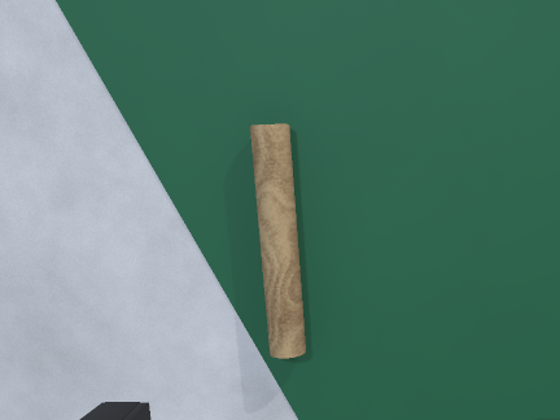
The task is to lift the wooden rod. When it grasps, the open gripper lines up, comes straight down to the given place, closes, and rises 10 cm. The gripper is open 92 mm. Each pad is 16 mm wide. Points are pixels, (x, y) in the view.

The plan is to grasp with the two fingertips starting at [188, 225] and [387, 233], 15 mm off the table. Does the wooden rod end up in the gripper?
No
